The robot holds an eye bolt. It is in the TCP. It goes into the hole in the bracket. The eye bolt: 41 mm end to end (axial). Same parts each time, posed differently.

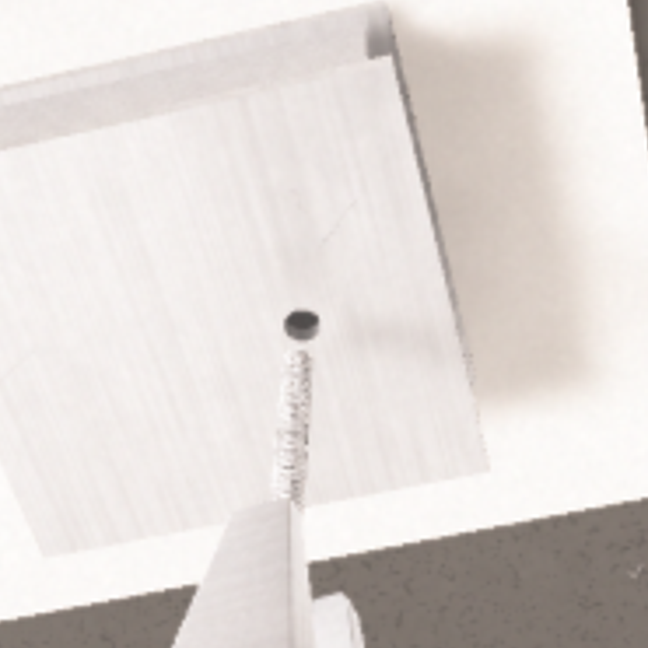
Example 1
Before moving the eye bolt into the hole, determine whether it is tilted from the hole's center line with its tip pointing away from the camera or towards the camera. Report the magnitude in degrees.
2 degrees towards
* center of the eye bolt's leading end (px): [298, 359]
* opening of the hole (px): [302, 325]

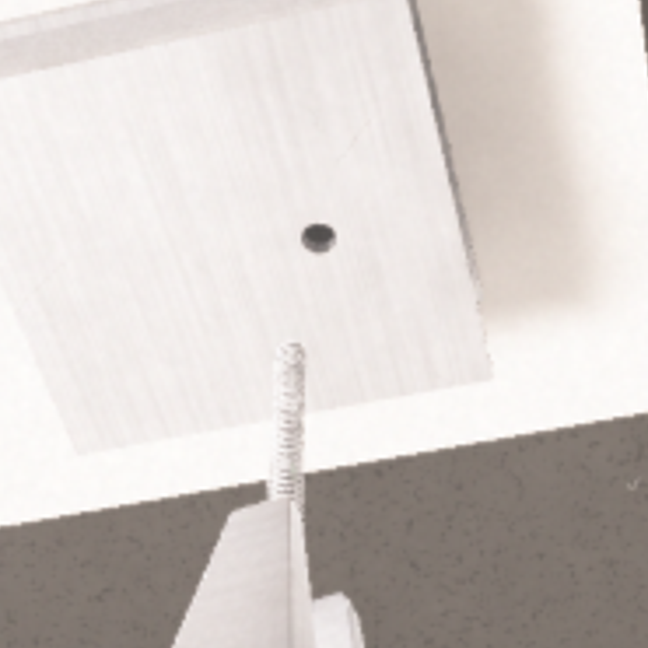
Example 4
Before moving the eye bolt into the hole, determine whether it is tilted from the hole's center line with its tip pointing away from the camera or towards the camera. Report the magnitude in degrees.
2 degrees towards
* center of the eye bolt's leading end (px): [291, 352]
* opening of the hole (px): [318, 238]

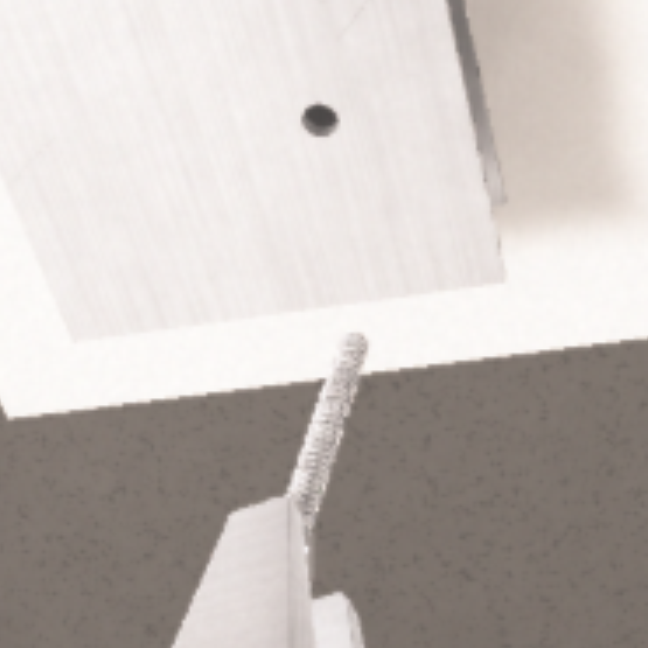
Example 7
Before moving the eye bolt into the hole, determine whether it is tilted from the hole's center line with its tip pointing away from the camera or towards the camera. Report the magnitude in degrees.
4 degrees towards
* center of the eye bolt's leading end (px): [355, 341]
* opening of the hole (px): [320, 120]

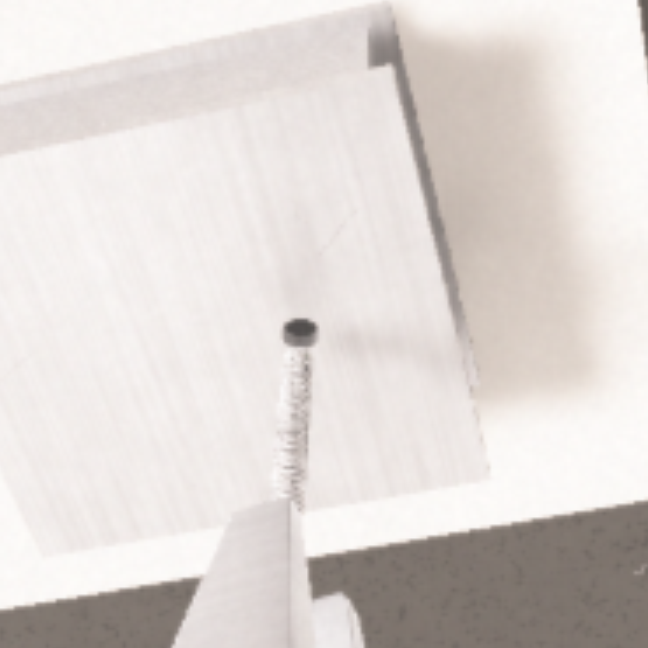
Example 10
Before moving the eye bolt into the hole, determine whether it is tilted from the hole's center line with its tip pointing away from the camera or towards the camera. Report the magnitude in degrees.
0 degrees
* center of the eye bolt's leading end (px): [298, 359]
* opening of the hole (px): [300, 333]

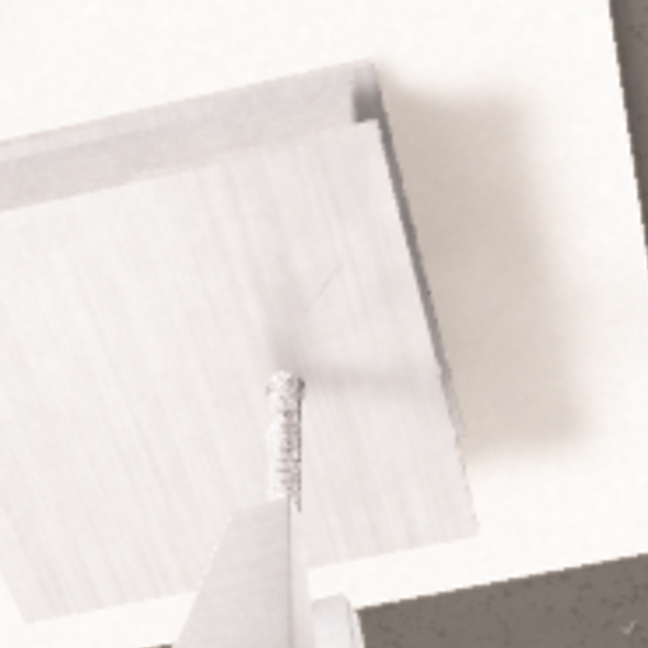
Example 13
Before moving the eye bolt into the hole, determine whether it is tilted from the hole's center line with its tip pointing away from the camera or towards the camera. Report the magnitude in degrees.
3 degrees away
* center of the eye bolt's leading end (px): [285, 382]
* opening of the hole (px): [287, 390]

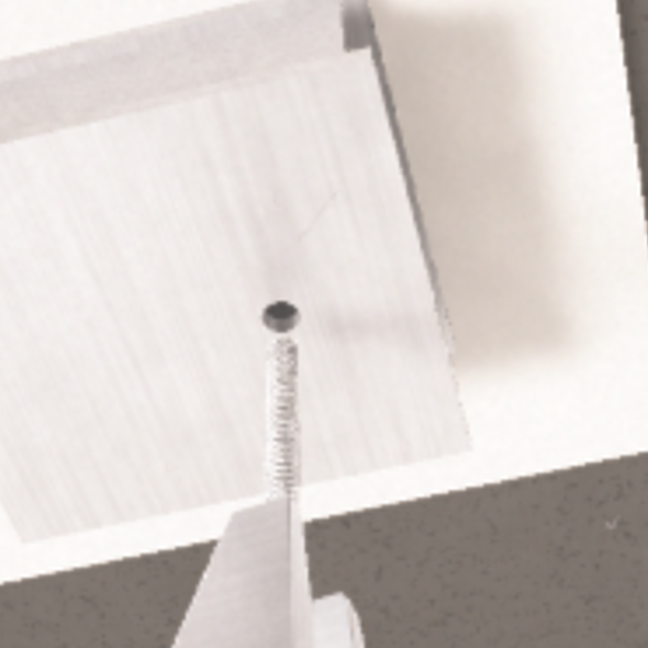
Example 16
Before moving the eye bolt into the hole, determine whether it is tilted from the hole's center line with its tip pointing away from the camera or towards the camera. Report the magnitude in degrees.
0 degrees
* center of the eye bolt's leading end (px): [282, 347]
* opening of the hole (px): [281, 317]

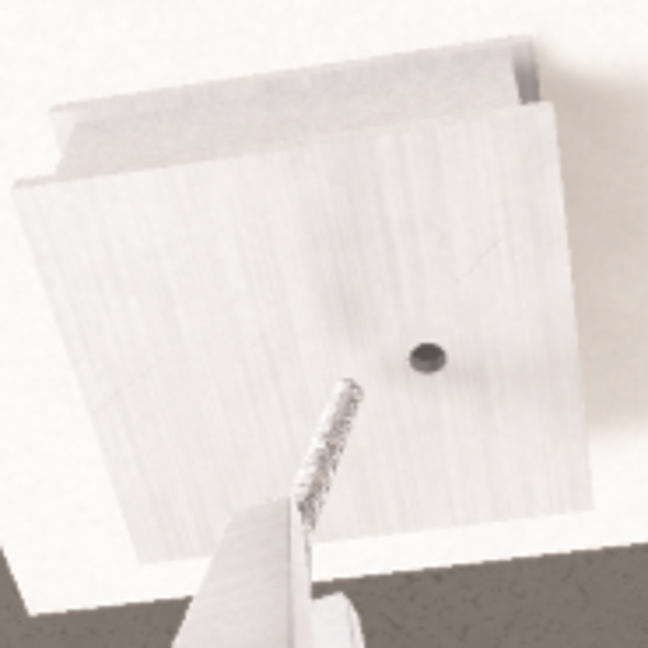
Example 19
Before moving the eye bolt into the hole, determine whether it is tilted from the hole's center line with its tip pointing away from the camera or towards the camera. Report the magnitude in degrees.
8 degrees away
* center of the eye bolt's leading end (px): [349, 389]
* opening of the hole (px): [427, 358]

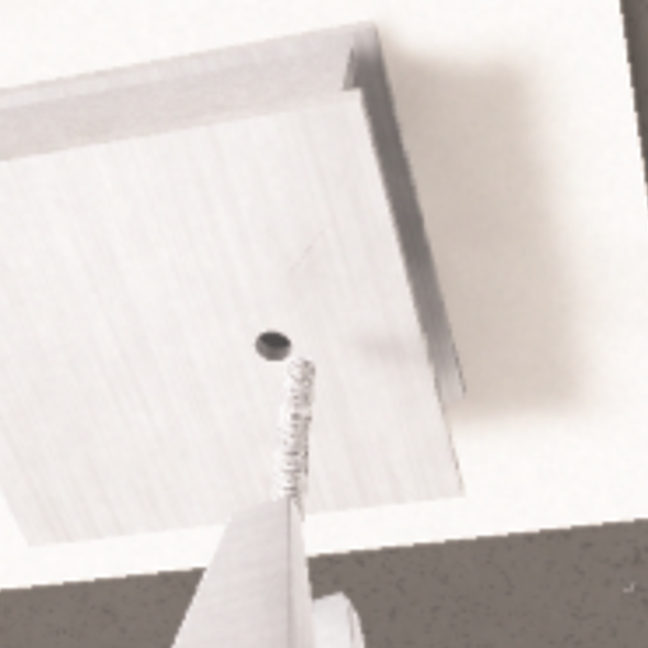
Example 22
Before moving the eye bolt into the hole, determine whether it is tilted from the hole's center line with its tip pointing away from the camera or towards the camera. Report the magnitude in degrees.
4 degrees away
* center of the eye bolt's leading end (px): [300, 368]
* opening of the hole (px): [273, 346]
